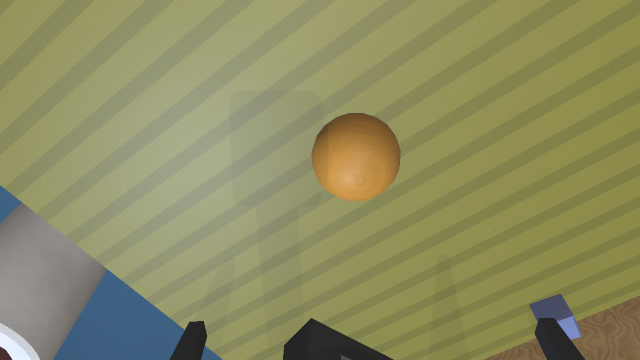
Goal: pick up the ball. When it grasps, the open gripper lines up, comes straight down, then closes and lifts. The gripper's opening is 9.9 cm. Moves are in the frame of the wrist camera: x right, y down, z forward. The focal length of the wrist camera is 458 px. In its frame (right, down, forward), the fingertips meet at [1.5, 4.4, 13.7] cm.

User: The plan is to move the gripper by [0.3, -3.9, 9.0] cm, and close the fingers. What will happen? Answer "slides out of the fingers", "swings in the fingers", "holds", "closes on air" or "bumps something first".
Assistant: slides out of the fingers

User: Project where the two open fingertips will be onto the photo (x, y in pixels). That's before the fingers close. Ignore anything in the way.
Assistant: [257, 191] and [457, 187]
